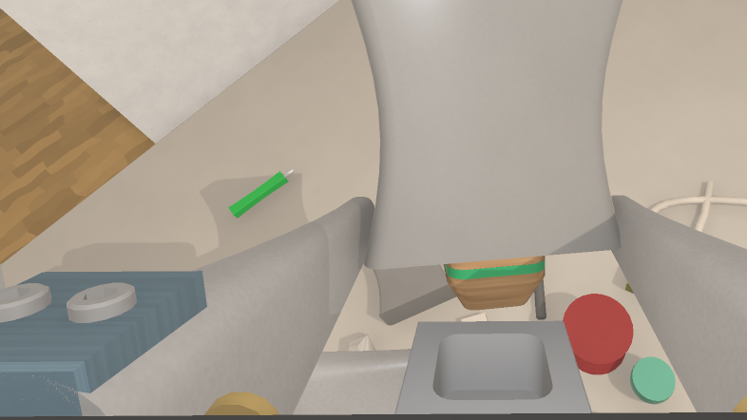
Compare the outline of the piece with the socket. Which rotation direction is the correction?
Clockwise
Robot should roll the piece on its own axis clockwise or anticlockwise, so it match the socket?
clockwise
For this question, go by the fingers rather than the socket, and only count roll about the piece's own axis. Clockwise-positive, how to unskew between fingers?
+9°
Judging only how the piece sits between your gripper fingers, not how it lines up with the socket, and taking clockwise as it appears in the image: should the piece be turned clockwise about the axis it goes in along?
Yes
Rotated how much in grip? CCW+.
+9°
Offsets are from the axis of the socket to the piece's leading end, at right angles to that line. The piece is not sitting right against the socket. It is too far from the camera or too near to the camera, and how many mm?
Too far from the camera, by 20 mm.
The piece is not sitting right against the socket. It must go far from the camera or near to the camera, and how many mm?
Near to the camera, by 20 mm.
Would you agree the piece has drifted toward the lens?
No
